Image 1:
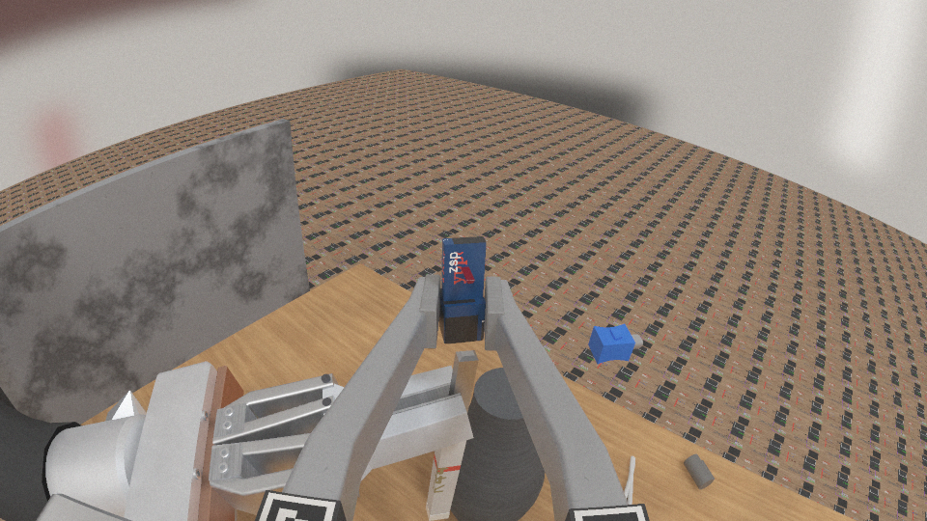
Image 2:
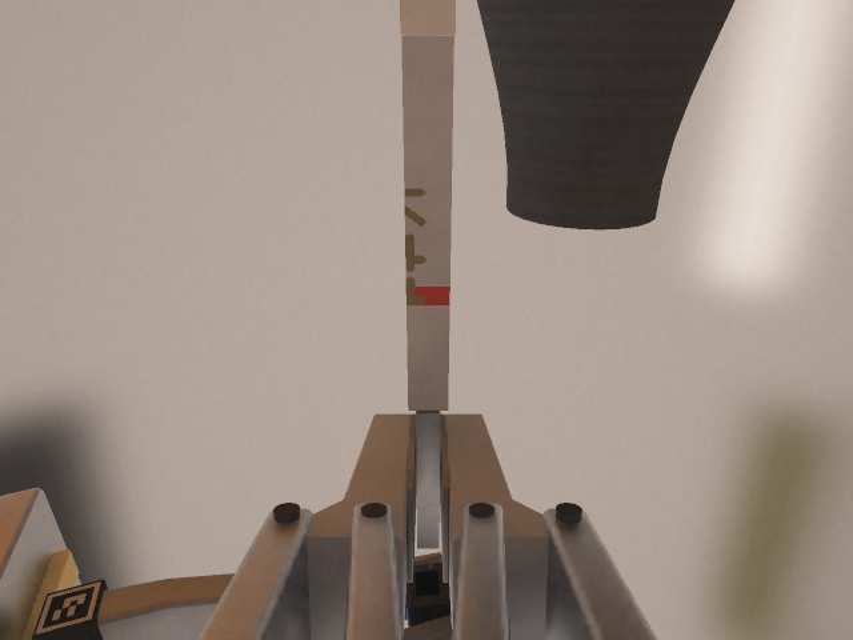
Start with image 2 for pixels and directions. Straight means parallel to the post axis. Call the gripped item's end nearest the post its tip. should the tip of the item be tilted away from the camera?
no

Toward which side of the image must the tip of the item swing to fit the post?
Right

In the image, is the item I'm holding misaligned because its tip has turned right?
No

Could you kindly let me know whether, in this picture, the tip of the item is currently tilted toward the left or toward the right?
The tip is tilted toward the left.

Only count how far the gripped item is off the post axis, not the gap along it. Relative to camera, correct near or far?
Far

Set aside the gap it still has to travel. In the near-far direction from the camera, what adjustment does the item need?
Move it farther from the camera.
